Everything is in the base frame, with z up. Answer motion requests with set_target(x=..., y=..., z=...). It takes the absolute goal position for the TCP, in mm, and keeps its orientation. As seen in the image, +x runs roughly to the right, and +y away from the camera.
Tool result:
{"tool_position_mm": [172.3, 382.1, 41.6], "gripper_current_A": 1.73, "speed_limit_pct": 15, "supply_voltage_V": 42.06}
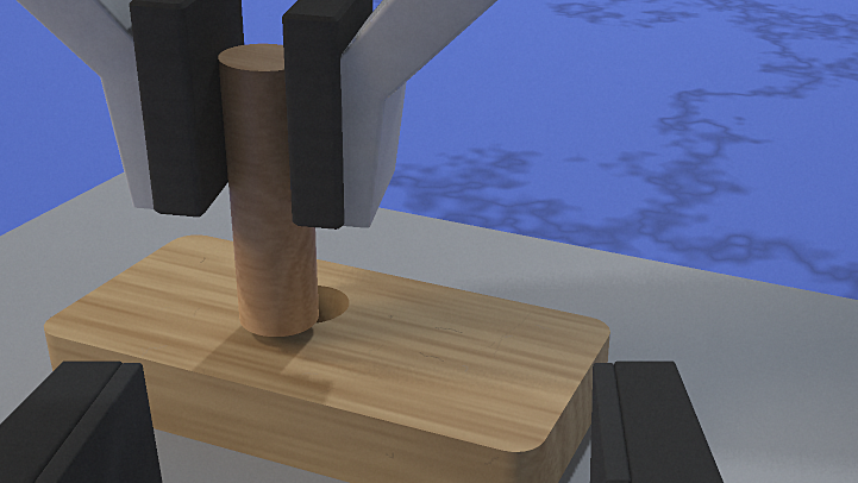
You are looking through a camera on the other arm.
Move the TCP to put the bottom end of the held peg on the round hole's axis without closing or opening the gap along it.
set_target(x=175.5, y=389.4, z=41.6)
